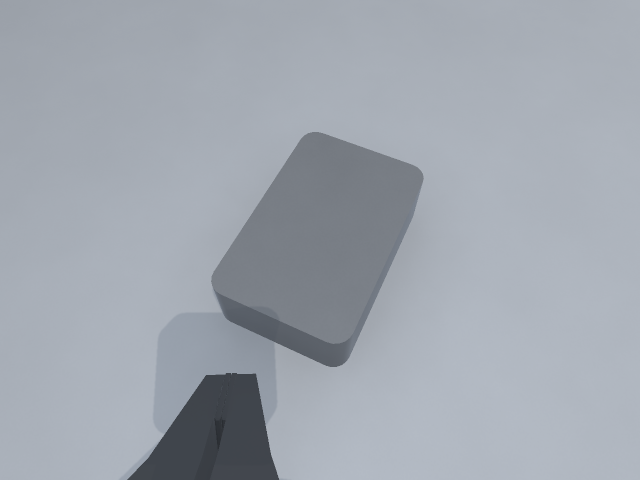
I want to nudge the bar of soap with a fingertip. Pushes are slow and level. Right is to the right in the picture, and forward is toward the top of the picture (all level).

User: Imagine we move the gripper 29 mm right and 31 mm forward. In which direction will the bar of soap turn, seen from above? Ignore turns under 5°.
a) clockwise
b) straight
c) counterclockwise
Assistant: c

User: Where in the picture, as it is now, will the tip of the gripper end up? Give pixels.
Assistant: (315, 311)
